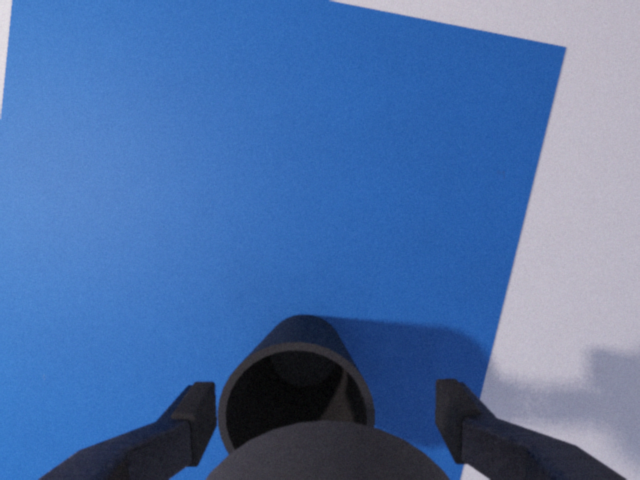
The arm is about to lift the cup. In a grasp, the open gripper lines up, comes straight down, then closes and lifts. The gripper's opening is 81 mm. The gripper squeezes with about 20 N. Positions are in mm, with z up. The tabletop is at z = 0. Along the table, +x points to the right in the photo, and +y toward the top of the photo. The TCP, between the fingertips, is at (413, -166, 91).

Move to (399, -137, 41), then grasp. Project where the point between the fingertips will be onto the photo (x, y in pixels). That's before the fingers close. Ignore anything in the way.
(297, 292)

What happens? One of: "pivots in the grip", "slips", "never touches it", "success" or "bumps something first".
never touches it

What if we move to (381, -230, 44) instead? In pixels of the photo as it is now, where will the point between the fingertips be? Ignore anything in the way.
(262, 471)

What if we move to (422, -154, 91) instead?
(350, 371)

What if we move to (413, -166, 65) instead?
(325, 370)

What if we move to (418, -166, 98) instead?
(341, 411)
